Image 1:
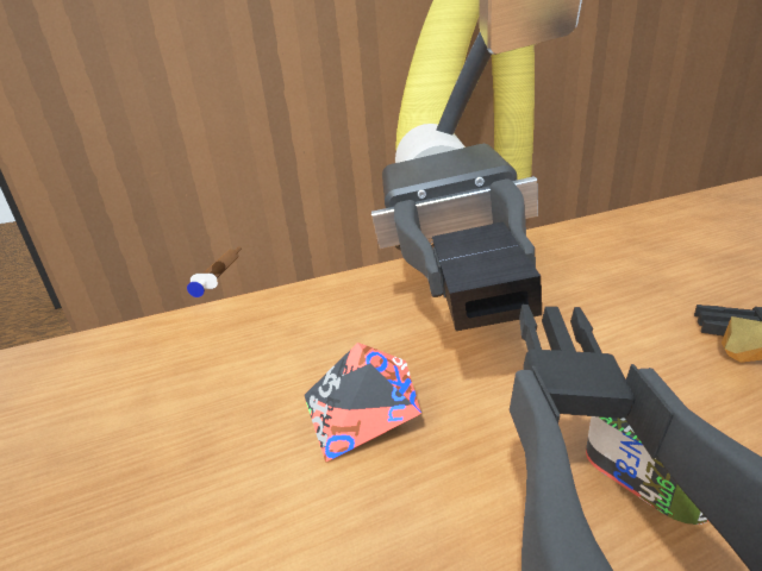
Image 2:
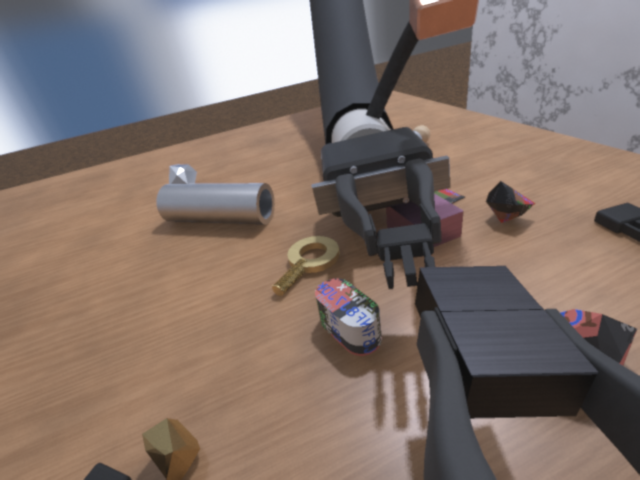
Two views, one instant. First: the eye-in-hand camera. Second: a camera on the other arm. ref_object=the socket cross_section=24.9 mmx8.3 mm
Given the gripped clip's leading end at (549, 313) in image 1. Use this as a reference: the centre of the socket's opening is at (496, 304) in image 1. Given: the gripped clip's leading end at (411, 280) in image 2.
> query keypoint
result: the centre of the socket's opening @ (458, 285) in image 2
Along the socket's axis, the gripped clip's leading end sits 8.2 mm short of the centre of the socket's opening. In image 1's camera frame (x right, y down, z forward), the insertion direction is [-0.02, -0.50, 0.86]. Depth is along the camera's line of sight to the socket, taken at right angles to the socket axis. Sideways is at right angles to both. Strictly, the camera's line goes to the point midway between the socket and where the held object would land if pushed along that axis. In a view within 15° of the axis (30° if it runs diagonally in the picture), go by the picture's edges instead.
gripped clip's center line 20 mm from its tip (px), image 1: (562, 347)
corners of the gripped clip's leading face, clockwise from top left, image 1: (522, 304), (580, 307), (576, 322), (519, 319)
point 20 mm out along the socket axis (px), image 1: (510, 334)
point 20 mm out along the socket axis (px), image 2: (443, 260)
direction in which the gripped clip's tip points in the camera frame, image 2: [-0.12, 0.46, -0.88]
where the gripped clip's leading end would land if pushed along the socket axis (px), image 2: (416, 291)
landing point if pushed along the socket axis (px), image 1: (542, 301)
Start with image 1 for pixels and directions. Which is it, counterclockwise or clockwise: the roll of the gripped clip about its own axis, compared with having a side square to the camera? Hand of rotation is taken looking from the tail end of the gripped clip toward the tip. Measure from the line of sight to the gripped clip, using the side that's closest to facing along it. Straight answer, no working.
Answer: clockwise
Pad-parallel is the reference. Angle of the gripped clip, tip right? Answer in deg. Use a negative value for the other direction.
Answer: 7.0
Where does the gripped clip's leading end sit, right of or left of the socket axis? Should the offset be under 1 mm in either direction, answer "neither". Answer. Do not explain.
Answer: right
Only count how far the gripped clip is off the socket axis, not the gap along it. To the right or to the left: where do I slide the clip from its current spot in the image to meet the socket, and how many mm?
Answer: To the left, 15.8 mm
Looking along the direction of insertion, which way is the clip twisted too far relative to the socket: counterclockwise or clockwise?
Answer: clockwise
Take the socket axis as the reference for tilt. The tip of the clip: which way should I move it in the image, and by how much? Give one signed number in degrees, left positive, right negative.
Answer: 7.5°
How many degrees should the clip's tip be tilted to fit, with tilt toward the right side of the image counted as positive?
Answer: -7.5°
